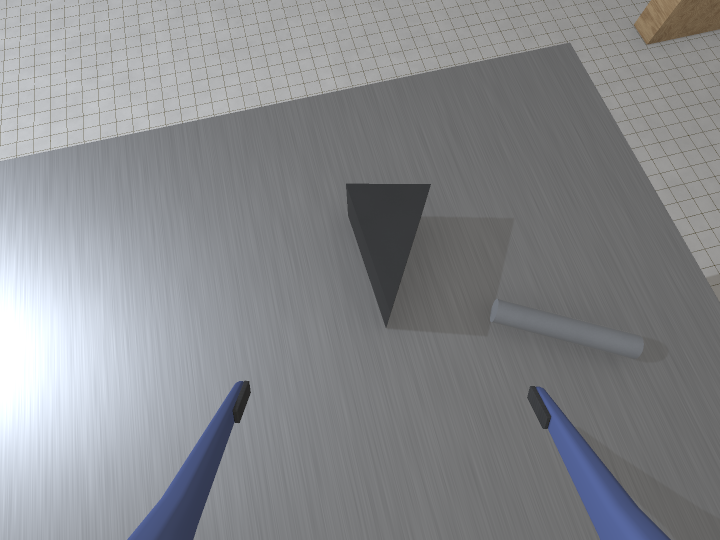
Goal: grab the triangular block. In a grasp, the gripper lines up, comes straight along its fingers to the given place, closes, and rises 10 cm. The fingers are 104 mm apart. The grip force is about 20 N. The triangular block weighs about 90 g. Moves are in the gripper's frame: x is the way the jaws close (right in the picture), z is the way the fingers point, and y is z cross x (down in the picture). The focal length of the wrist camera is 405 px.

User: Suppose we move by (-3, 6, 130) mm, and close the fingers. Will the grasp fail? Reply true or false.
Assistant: false

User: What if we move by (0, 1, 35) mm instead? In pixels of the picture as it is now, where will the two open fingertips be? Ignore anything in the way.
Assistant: (270, 335) and (499, 339)

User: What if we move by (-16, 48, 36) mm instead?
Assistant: (247, 410) and (453, 414)

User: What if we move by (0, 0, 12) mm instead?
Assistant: (258, 366) and (517, 370)

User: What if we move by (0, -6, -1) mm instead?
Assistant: (248, 376) and (531, 381)

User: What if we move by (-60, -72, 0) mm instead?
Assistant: (25, 195) and (371, 199)

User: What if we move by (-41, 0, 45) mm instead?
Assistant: (189, 319) and (407, 323)

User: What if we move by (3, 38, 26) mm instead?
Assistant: (279, 411) and (498, 415)
